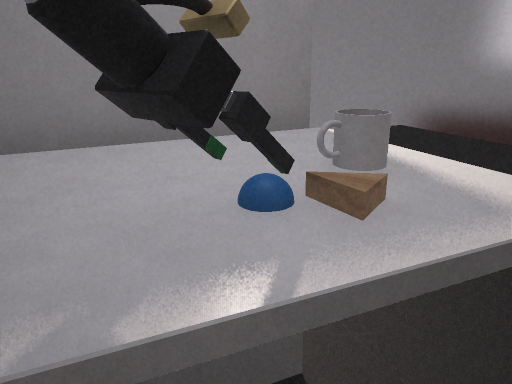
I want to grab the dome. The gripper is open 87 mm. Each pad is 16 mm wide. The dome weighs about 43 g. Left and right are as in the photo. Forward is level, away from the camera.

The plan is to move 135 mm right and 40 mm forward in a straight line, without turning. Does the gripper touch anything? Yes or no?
No
